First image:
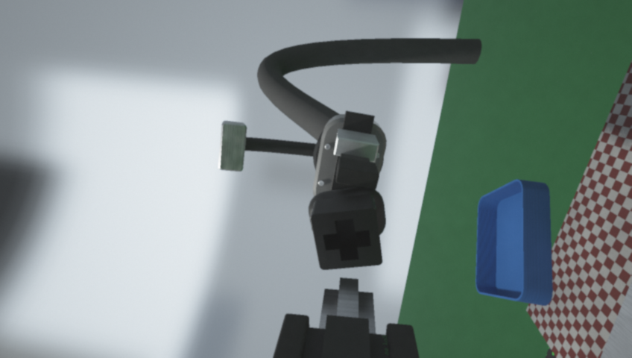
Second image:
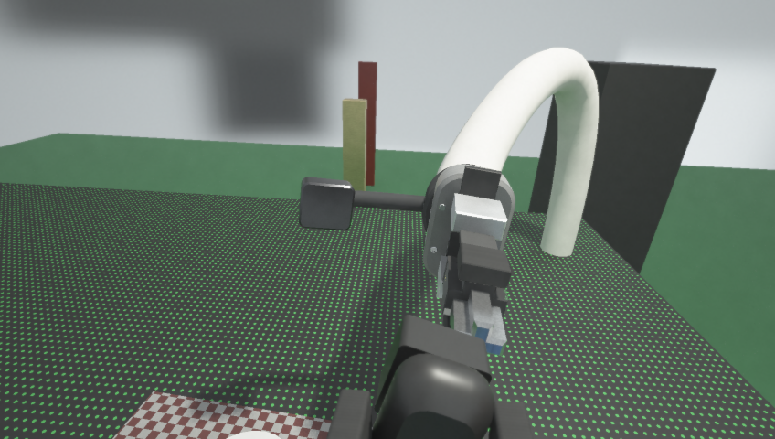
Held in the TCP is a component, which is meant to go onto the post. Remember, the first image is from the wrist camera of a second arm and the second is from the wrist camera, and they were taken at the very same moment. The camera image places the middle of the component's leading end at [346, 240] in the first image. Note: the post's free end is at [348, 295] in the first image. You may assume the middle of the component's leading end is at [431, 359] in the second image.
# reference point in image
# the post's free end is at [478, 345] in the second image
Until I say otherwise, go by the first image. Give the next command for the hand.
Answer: Twist the component 10° anticlockwise, as seen from its back end. Shift the component 2.0 mm to the right and 20.3 mm further from the camera. Then guide it straight on.
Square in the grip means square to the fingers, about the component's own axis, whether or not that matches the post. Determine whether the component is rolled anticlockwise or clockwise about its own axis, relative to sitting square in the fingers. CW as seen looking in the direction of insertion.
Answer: Clockwise
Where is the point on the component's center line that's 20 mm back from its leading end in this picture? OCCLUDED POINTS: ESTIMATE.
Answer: [346, 222]
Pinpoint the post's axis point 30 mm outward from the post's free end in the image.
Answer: [349, 258]
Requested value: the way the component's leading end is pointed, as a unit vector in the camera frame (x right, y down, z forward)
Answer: [-0.09, 0.33, -0.94]
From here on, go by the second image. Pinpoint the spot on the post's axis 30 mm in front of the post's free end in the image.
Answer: [484, 402]
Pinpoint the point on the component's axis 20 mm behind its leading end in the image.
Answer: [430, 398]
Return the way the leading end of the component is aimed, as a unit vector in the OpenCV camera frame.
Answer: [0.12, -0.34, 0.93]
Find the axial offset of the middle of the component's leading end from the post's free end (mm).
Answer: 16.1
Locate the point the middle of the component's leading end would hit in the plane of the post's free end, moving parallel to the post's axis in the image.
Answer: [432, 332]
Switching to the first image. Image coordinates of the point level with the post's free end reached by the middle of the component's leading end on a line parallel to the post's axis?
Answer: [345, 259]
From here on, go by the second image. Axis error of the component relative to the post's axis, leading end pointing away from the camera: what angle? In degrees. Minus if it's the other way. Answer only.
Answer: 1
